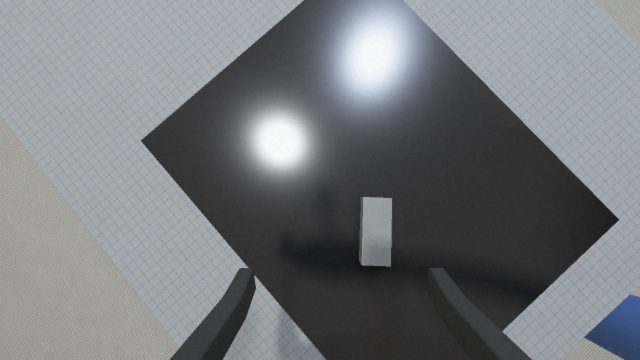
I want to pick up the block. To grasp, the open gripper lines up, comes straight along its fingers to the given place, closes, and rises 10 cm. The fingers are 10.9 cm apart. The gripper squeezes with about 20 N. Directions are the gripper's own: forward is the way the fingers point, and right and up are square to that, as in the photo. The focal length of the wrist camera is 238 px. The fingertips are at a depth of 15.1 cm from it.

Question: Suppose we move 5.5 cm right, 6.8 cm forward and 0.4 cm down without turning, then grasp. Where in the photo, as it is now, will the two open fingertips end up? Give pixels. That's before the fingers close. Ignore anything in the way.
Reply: [335, 226] and [457, 226]

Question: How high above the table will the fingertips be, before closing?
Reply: 1.0 cm

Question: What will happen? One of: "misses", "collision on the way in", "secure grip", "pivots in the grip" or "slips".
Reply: secure grip
